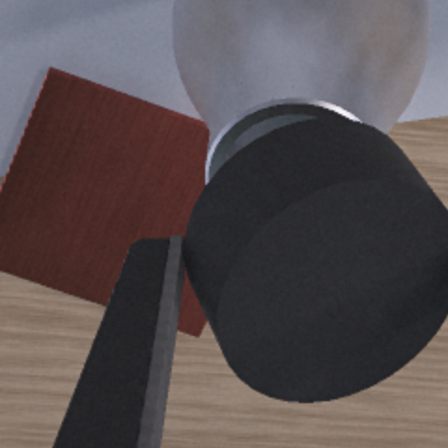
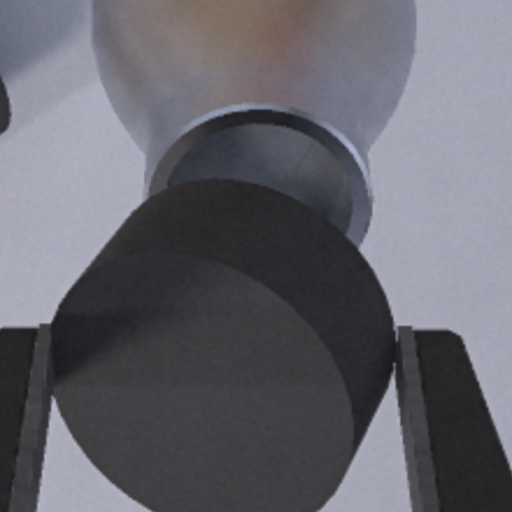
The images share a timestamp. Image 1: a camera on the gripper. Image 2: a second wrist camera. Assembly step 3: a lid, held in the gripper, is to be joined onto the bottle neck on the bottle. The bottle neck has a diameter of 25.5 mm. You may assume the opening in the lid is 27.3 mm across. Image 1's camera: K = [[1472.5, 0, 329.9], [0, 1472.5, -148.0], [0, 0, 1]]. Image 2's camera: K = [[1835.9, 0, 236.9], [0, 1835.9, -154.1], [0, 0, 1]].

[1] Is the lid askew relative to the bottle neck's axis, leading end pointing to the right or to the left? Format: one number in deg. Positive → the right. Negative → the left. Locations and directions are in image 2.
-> 21
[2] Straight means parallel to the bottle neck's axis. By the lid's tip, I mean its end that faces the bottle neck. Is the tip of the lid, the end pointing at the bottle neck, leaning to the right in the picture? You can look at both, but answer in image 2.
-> Yes
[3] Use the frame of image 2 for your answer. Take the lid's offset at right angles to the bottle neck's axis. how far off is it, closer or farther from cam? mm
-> farther, 3 mm
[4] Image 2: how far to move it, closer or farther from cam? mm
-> closer, 3 mm
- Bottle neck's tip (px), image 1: [296, 179]
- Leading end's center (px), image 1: [302, 225]
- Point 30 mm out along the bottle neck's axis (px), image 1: [291, 322]
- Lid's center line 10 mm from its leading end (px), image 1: [331, 272]
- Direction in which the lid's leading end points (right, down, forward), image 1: [-0.36, -0.36, 0.86]
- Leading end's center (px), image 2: [248, 314]
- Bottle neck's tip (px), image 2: [257, 206]
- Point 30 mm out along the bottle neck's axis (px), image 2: [261, 380]
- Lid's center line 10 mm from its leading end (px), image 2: [212, 370]
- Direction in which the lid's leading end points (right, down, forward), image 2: [0.36, -0.33, 0.87]
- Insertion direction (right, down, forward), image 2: [0.00, -0.37, 0.93]
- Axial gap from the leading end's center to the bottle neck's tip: 15 mm
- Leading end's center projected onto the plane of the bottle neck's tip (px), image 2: [247, 232]
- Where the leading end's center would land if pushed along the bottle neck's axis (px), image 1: [304, 159]
